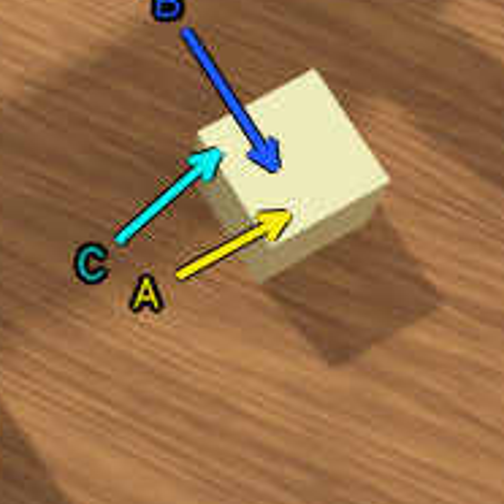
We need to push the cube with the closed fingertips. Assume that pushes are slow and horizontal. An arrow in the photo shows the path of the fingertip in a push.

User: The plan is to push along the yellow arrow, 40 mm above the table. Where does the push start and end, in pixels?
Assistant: From (180, 274) to (285, 216)

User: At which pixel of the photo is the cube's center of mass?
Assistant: (285, 179)

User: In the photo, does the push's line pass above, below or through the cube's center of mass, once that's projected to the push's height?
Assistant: Below it

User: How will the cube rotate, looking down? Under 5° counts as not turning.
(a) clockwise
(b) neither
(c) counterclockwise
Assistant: c
